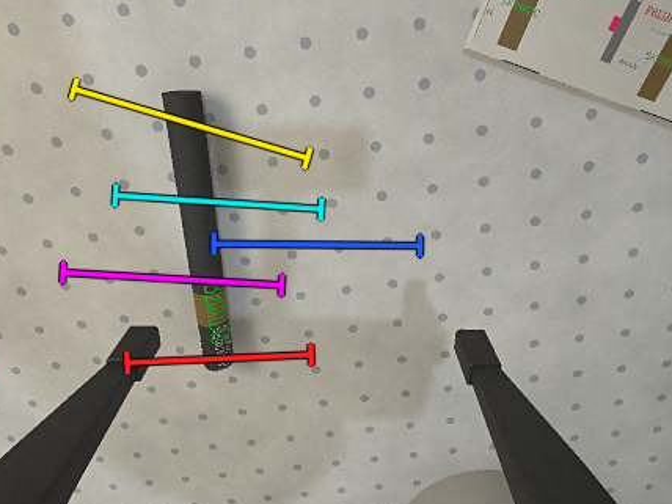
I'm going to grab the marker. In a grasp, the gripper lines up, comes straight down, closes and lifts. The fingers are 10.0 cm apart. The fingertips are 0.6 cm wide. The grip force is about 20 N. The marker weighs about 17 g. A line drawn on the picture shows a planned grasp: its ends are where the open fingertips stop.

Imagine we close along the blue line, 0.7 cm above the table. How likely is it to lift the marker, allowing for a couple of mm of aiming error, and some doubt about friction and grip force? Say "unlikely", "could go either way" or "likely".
unlikely
